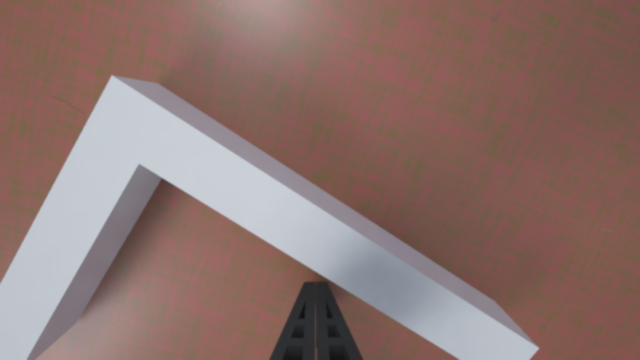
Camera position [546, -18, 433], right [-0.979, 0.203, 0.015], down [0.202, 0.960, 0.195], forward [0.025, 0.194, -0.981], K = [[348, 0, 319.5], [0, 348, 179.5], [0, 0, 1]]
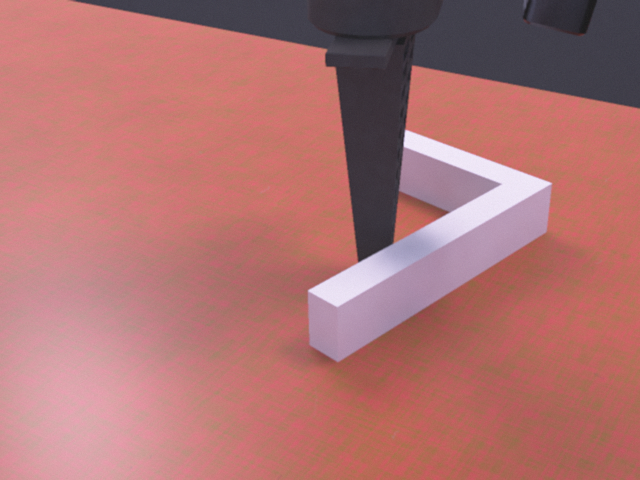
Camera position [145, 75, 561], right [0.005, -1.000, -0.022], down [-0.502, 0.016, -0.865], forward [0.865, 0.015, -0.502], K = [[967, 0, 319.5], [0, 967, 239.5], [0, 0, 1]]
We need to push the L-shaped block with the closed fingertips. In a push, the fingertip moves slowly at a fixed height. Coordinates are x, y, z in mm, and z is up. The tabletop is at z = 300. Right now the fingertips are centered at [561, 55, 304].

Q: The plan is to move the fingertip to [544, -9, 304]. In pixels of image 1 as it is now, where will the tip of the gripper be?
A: [324, 135]

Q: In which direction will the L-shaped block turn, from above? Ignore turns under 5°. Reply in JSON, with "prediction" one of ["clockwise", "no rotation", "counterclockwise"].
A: {"prediction": "counterclockwise"}
